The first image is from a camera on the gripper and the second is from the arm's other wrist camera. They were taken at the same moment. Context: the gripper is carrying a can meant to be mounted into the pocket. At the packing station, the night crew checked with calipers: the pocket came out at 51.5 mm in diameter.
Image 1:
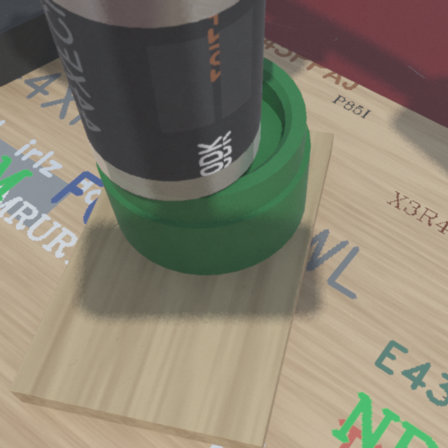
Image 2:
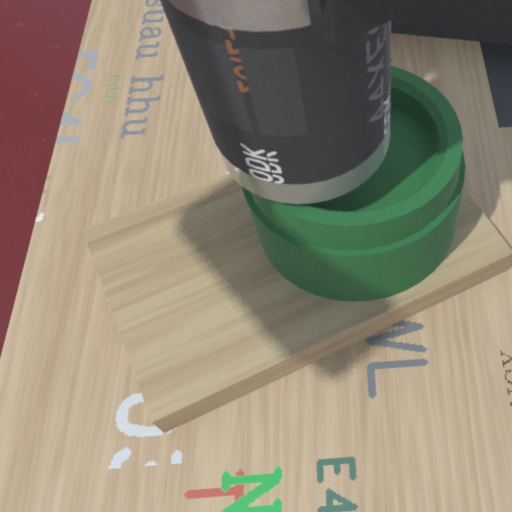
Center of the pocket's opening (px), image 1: (199, 114)
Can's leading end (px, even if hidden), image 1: (177, 137)
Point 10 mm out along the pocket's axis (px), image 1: (196, 86)
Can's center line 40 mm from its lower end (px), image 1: (158, 7)
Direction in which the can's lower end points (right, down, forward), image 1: [-0.05, 0.43, 0.90]
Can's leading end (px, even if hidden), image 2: (305, 138)
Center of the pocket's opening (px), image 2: (351, 135)
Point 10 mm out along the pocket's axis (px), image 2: (349, 108)
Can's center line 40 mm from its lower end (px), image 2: (281, 7)
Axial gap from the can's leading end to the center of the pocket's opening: 2 mm
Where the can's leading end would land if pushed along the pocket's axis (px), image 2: (306, 144)
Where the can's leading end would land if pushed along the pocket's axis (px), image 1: (178, 143)
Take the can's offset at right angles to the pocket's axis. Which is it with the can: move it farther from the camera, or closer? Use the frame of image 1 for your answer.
Move it farther from the camera, 11 mm.
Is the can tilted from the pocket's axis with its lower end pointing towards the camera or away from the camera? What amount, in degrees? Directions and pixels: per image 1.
Away, 2°
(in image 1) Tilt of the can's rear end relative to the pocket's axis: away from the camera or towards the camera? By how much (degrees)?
Towards, 2°
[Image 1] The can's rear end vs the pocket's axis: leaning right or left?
Right
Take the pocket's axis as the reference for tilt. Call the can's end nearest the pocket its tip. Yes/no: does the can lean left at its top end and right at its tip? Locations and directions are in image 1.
no
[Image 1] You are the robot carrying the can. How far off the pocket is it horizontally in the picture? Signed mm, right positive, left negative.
-8 mm
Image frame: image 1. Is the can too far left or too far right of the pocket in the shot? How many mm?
Left, 8 mm
